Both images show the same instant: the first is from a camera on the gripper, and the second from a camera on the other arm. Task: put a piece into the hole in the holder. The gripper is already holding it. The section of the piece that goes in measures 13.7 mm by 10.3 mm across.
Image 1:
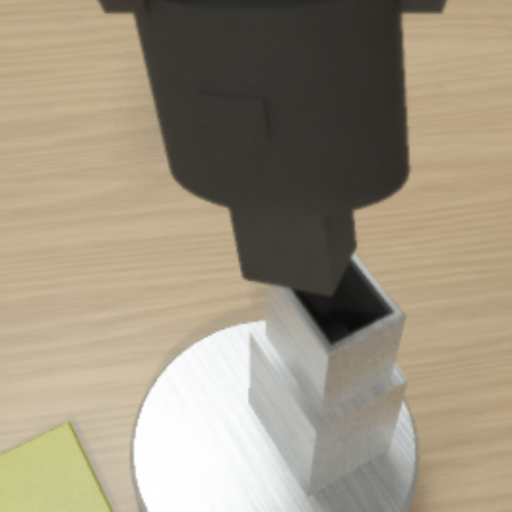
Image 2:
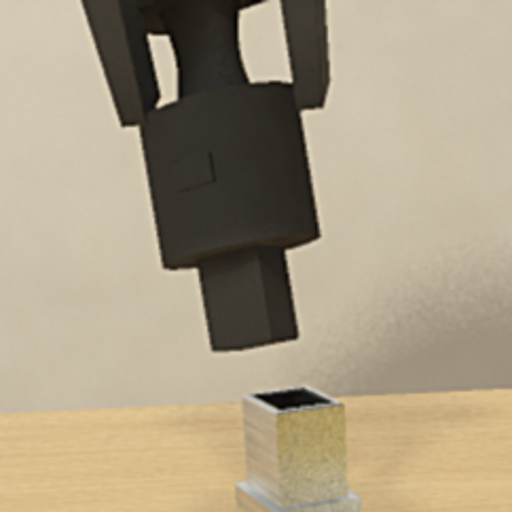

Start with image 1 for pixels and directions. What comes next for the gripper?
Swing the piece's rear end 10.3° to the right and 12.7° toward the viewer, pivoting on its tip. Twist it 37.0° clockwise, as seen from its rear end. Shift the piece 5.7 mm to the right and 3.7 mm away from the viewer. Then slide it straight in.
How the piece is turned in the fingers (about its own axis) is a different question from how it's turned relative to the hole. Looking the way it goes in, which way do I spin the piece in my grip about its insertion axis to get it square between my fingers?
Counterclockwise
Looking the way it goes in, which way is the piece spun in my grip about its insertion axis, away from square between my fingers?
Clockwise
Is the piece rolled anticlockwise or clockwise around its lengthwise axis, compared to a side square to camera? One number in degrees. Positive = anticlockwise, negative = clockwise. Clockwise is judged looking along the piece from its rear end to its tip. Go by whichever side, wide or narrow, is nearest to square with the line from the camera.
-27.1
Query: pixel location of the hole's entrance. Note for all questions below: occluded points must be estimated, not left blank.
[336, 292]
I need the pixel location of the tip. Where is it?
[300, 265]
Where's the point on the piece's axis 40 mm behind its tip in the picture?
[263, 9]
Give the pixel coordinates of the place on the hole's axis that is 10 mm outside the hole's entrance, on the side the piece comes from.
[341, 253]
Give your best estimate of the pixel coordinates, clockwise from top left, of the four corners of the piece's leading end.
[272, 238], [354, 251], [331, 296], [245, 280]
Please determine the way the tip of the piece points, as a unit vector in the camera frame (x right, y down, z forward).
[0.10, 0.81, 0.58]
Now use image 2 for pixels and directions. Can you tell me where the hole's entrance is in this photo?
[292, 398]
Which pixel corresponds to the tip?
[255, 346]
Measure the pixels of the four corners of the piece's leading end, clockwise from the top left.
[213, 352], [270, 340], [297, 339], [241, 351]
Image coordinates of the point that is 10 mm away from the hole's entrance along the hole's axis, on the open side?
[289, 347]
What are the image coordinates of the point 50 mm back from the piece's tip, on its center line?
[212, 81]
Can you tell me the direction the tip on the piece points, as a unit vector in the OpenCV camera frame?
[0.16, 0.98, 0.07]
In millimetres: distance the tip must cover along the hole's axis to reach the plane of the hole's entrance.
11.1 mm
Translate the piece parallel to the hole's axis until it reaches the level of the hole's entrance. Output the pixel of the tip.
[259, 402]
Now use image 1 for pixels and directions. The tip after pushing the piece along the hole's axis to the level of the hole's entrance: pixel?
[297, 308]
